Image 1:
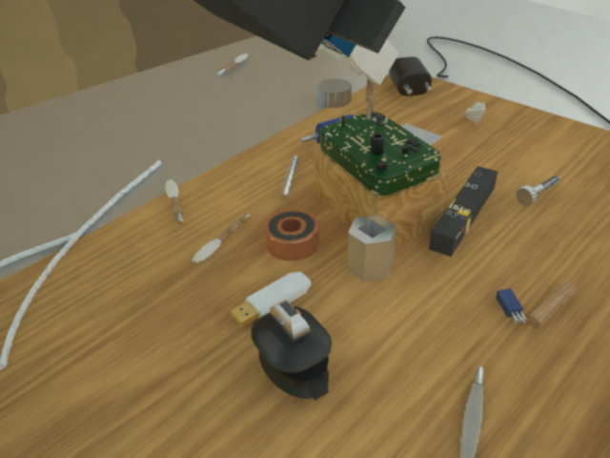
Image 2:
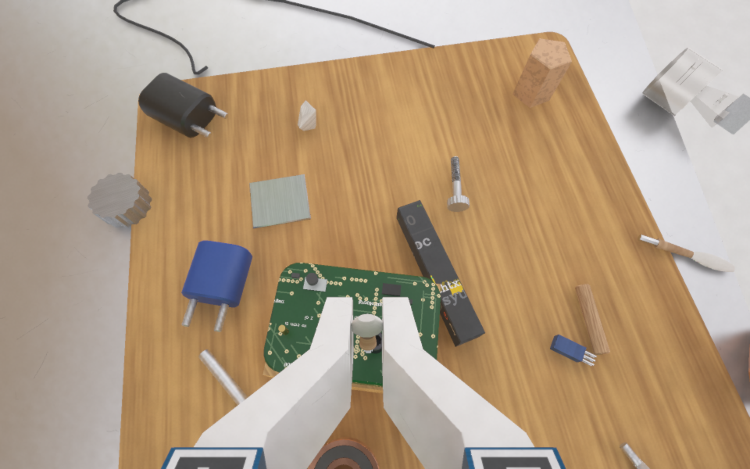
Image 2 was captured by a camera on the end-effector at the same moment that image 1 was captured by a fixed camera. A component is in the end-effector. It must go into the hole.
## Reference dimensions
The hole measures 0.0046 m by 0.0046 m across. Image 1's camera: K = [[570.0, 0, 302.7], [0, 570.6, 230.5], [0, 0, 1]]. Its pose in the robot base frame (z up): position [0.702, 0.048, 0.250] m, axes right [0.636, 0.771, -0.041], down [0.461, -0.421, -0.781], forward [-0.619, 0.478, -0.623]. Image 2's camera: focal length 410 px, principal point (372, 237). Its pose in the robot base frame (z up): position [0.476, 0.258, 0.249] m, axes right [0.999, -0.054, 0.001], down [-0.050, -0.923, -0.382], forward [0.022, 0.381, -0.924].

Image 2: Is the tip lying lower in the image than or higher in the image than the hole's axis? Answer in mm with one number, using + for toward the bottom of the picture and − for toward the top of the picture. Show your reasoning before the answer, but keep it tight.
Tip at (368, 348), hole at (375, 340)
Gap along the axis ≈ 13.0 mm
Pushed straight in, it lands at (368, 352)
Its miss has a component of 11.7 px toward the bottom of the picture
Scale that way ≈ 2.39 px/mm
Offset = 11.7 / 2.39 = 4.9 mm
Final answer: 4.9
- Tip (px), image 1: (369, 118)
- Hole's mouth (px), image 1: (377, 135)
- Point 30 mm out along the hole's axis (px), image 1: (379, 92)
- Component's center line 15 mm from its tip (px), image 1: (370, 95)
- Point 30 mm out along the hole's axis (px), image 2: (376, 328)
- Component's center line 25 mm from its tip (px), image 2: (367, 337)
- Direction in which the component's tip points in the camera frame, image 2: [0.00, 0.39, 0.92]
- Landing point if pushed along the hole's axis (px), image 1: (368, 136)
